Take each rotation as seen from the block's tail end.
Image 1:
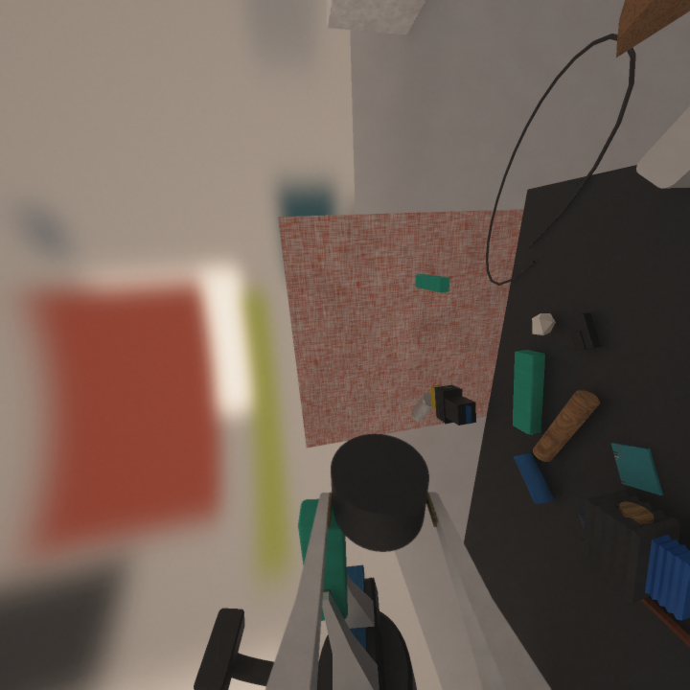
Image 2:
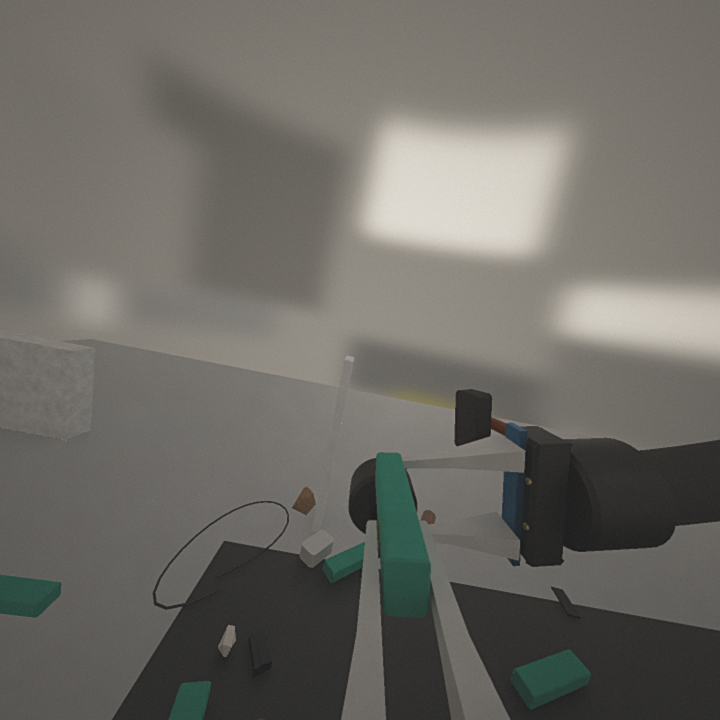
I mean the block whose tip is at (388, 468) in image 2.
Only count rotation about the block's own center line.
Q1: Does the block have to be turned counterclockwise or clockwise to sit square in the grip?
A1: counterclockwise

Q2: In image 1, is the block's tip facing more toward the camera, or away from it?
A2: toward
